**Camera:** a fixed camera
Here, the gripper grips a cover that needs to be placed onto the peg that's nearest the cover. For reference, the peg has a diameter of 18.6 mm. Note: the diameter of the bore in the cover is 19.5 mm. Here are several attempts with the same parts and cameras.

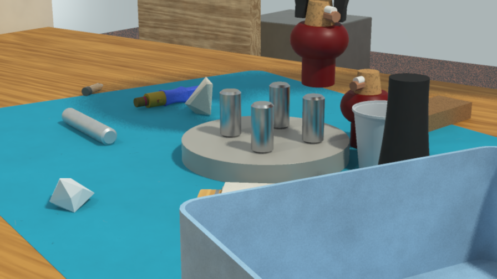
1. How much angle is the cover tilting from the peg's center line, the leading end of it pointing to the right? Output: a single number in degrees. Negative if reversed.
0
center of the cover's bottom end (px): (318, 83)
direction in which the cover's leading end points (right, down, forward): [0.00, 0.94, 0.34]

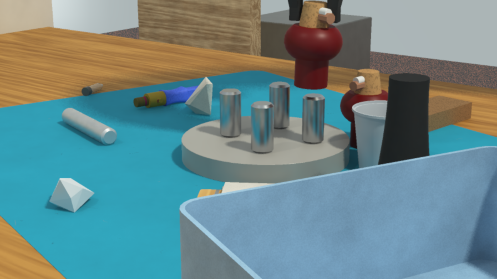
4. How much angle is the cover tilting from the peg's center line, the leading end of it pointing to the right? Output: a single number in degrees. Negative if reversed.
-2
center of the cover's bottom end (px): (310, 85)
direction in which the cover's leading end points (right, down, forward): [-0.03, 0.95, 0.30]

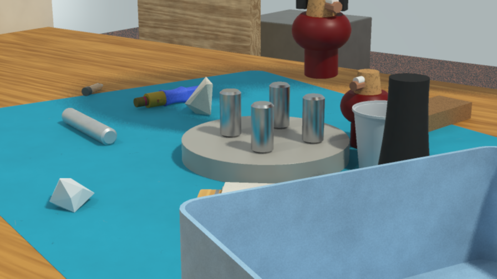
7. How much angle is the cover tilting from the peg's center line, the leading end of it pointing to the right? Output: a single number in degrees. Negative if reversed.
1
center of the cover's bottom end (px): (320, 74)
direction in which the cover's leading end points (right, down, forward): [0.03, 0.93, 0.36]

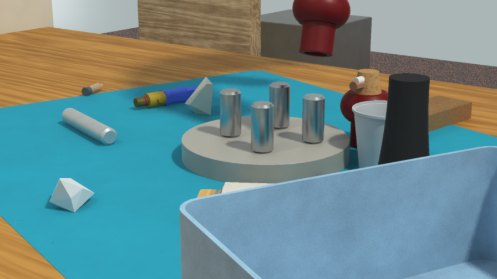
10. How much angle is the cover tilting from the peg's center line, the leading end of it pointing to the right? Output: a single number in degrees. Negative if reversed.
-6
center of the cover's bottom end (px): (315, 53)
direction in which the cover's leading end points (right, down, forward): [-0.13, 0.99, -0.04]

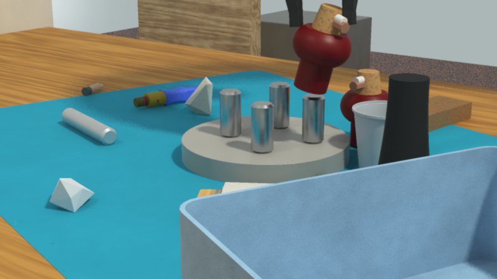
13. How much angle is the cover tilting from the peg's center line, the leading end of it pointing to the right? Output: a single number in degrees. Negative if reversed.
-14
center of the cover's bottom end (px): (309, 88)
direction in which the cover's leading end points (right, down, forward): [-0.23, 0.90, 0.37]
